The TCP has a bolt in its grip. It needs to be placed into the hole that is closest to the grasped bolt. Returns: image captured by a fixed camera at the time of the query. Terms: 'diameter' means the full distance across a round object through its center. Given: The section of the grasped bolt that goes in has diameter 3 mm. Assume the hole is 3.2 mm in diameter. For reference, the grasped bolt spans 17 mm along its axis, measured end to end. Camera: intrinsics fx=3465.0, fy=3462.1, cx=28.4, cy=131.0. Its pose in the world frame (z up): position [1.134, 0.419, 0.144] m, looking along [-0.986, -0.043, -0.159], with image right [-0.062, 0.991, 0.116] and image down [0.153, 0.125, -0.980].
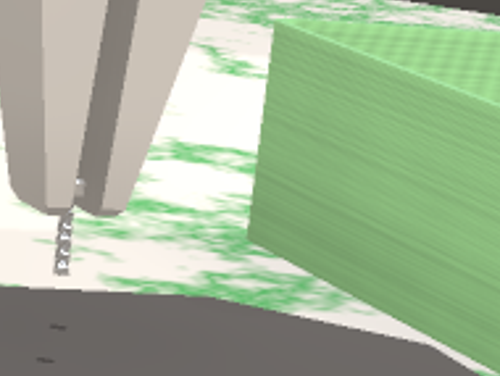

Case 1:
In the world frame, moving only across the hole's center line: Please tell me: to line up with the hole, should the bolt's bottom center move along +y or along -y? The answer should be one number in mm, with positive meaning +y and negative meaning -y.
1
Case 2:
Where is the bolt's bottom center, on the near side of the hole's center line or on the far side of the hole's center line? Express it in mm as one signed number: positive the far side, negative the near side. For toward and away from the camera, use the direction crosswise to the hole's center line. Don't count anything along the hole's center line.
1
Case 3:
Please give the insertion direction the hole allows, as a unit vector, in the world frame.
[0.00, 0.00, -1.00]
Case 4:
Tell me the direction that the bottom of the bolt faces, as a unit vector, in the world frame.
[0.13, 0.04, -0.99]
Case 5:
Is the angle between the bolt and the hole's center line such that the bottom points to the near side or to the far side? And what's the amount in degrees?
Hard to tell from this view: somewhere between 38° to the near side and 1° to the near side. I'd look again from closer, or from another side.
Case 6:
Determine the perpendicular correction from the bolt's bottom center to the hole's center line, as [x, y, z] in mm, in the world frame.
[1.0, 0.6, 0.0]
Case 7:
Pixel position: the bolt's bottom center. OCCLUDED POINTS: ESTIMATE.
[60, 275]
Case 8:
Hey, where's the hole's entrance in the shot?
[58, 327]
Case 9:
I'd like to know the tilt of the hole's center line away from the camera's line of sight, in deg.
78°
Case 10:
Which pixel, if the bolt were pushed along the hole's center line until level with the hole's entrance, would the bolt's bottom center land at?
[54, 325]
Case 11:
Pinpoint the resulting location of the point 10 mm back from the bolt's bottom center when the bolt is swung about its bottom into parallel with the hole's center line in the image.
[67, 218]
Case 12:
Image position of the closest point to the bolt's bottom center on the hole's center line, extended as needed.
[64, 276]
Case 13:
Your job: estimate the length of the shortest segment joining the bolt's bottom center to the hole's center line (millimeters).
1 mm
